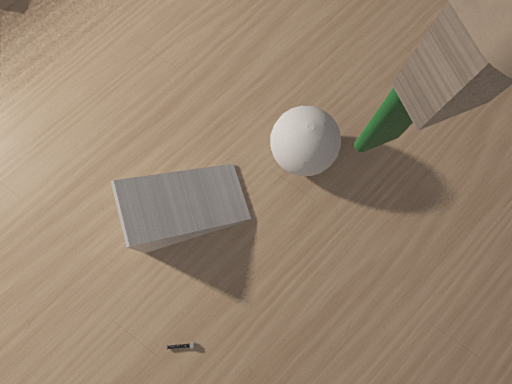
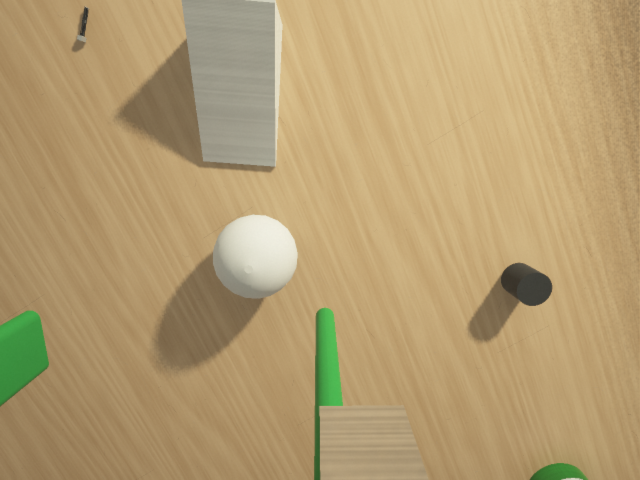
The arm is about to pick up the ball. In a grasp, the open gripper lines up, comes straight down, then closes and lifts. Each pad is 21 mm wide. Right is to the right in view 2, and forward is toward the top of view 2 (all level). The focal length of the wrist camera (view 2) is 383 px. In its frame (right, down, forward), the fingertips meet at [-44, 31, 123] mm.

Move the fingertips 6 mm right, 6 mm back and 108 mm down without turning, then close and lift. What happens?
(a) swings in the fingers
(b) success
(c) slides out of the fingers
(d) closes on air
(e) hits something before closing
c
